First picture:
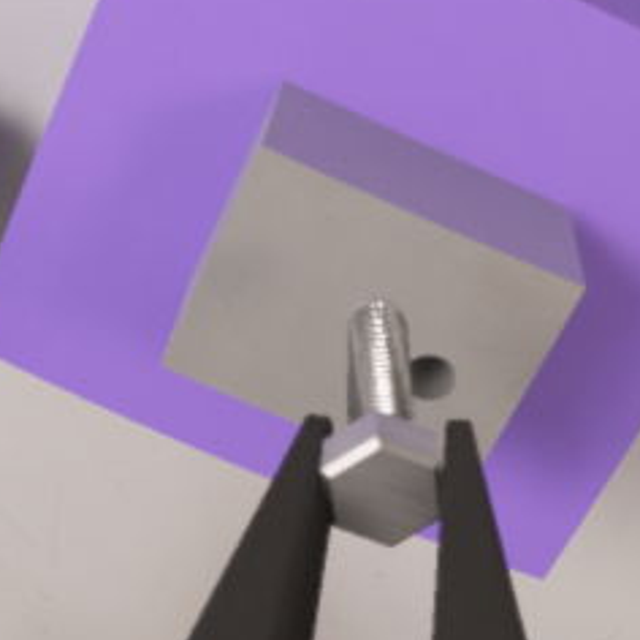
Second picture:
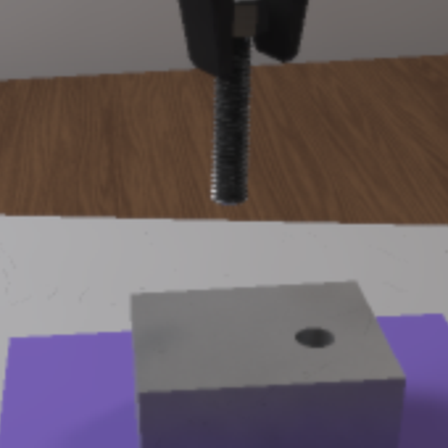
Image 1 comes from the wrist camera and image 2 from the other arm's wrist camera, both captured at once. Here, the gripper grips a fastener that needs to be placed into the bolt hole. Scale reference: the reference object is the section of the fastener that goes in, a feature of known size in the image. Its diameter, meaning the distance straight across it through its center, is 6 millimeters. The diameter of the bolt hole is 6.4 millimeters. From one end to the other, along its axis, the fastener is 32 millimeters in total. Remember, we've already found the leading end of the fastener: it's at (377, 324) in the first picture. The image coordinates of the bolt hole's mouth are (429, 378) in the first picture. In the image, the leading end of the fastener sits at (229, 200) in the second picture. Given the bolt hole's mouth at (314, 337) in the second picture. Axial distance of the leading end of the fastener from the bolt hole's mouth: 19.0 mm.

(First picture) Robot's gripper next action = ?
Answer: Tilt the fastener's back end 3° to the left and 4° further from the camera, pivoting on its tip. Move the fastener 0.0058 m to the right and 0.0177 m further from the camera. Then guide it straight in.
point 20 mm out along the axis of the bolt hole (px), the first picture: (428, 475)
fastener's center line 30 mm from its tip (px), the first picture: (383, 482)
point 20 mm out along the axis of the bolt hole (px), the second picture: (321, 225)
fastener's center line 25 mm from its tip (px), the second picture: (233, 45)
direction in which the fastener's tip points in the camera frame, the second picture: [0.04, 0.90, 0.43]
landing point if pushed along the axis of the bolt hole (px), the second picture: (228, 300)
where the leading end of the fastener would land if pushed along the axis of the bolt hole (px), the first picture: (384, 242)
